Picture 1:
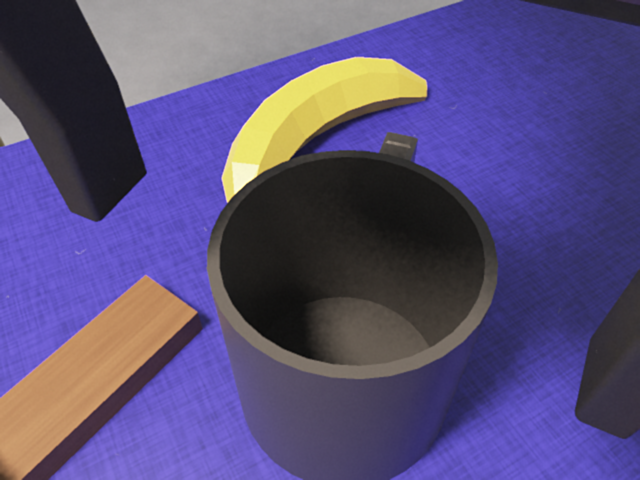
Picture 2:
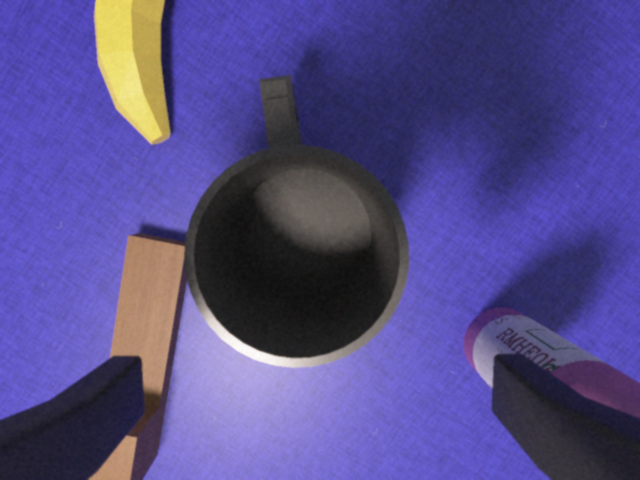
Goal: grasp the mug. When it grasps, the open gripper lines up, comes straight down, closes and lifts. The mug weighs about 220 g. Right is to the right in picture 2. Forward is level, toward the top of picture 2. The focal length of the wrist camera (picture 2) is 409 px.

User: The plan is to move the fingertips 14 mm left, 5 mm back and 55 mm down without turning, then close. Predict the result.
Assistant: It slips out as the fingers close.

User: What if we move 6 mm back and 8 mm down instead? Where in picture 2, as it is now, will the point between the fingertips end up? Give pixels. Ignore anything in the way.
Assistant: (318, 392)

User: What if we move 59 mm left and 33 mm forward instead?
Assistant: (112, 277)

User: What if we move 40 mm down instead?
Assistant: (318, 337)

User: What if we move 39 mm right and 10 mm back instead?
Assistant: (449, 417)

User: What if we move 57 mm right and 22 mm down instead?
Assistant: (479, 355)

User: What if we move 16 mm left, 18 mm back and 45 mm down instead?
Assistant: (279, 377)

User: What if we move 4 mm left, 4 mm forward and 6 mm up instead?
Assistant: (303, 379)
